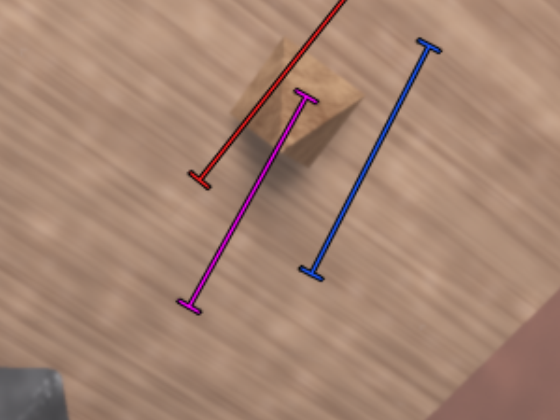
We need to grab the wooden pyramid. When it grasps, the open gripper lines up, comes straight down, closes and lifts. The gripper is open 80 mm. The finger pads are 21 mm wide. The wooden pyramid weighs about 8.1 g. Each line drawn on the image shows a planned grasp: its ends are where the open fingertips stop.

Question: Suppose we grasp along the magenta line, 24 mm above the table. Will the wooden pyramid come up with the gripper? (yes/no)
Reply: yes
